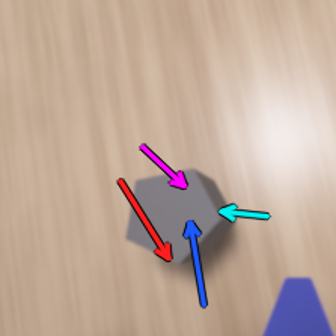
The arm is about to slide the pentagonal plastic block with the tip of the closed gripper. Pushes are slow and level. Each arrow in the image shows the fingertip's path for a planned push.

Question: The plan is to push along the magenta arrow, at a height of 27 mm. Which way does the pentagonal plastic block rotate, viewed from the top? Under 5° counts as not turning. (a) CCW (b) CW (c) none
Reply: b
